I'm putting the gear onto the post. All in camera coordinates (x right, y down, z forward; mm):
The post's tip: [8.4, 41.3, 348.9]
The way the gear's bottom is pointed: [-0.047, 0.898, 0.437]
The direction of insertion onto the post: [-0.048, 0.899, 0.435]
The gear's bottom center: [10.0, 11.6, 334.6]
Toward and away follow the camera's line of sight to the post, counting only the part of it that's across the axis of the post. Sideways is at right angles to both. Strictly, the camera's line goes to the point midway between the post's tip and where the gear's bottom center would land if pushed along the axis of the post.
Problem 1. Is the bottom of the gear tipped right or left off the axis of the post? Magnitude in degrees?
0 degrees

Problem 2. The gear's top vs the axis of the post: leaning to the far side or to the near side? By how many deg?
0 degrees

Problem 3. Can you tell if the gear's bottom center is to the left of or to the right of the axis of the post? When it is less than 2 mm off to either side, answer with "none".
none
